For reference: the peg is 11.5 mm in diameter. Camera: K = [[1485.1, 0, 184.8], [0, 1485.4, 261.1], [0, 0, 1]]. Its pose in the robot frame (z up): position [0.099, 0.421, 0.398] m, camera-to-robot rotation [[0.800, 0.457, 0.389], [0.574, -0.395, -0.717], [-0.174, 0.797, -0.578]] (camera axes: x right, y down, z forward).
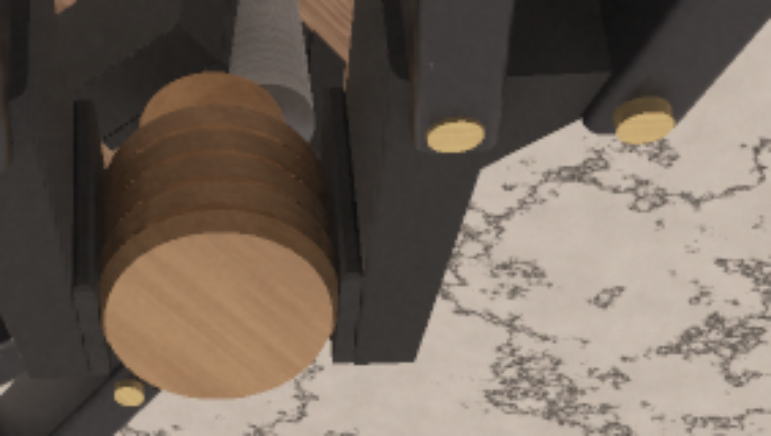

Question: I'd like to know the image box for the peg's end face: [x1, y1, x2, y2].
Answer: [219, 84, 315, 163]
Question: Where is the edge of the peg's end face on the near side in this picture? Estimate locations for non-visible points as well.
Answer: (264, 84)
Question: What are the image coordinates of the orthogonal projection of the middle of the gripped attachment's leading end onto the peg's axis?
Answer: (267, 125)
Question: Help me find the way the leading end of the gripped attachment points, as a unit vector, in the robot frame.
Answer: [-0.01, -0.29, -0.96]
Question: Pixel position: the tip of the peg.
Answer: (267, 124)
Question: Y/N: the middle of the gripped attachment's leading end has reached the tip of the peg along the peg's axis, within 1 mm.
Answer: Yes
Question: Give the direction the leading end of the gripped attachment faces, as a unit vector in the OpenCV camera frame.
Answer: [-0.01, -0.65, 0.76]
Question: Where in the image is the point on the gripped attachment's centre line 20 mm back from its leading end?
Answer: (215, 238)
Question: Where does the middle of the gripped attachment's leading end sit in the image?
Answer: (212, 132)
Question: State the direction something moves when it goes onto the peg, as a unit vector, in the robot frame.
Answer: [0.00, -0.31, -0.95]
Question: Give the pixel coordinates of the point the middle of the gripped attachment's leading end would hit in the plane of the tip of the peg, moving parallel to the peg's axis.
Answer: (211, 131)
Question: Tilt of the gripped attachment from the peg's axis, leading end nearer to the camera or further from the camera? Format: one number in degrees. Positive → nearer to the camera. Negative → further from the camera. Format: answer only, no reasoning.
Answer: 1
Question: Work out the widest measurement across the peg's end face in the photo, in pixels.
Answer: 96
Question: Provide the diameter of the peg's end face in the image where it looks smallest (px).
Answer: 79
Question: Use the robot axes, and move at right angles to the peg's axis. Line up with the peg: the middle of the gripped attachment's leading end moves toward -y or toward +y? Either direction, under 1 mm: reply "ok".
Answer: +y
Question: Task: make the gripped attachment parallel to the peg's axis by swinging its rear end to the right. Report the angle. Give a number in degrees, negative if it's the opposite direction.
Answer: 0
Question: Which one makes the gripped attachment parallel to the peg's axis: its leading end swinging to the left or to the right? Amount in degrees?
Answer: 0°
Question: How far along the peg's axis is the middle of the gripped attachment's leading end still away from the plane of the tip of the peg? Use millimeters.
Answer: 0.3 mm
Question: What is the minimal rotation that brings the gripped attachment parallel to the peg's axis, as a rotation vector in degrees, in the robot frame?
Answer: [-1, 0, 0]
